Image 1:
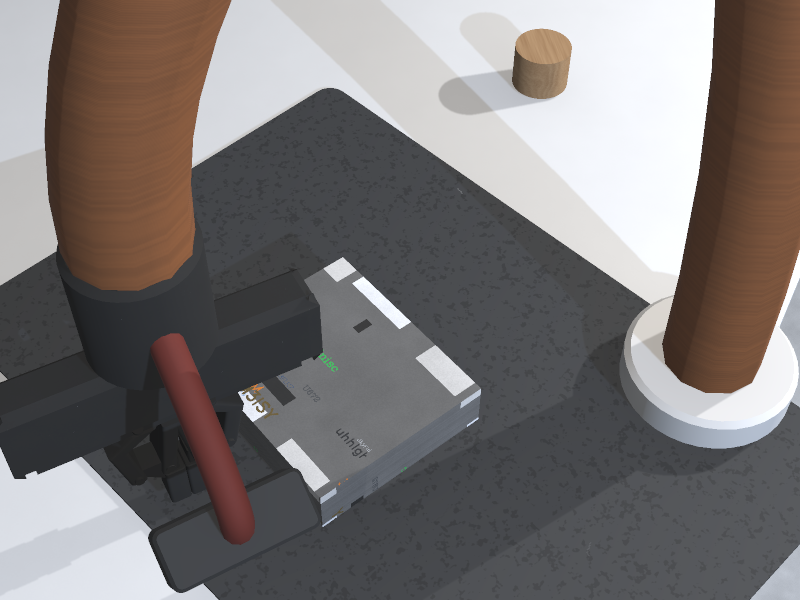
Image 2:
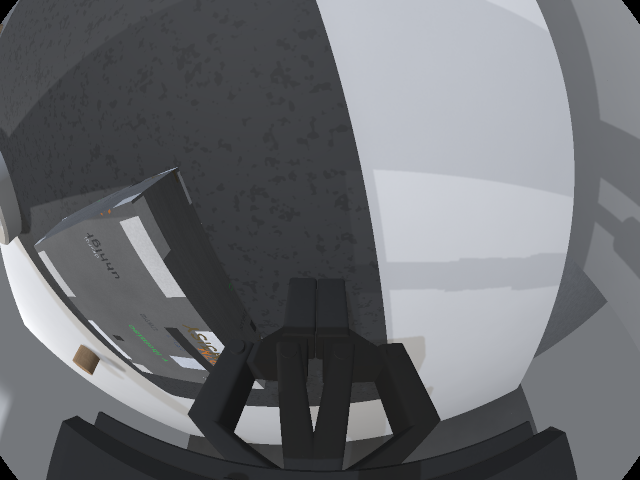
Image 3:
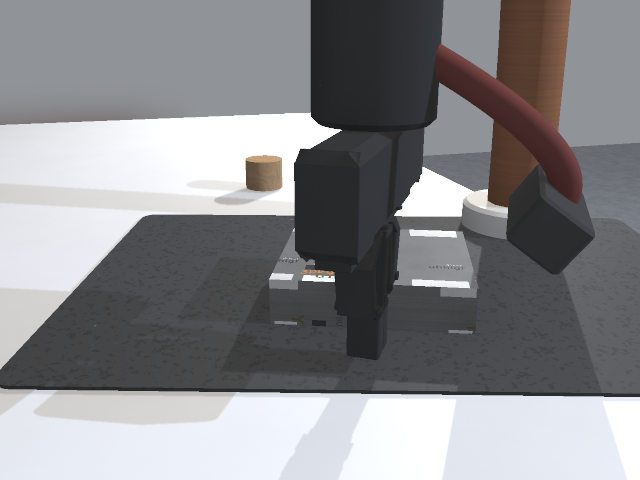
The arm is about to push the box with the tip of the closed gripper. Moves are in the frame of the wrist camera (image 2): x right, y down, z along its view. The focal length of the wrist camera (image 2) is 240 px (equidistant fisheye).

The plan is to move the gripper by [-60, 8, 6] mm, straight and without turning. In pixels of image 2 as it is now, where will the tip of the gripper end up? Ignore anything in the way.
[189, 300]

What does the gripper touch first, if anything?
The box

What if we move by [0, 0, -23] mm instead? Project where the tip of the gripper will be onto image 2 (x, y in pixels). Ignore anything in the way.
[316, 308]

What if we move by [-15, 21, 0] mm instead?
[279, 340]
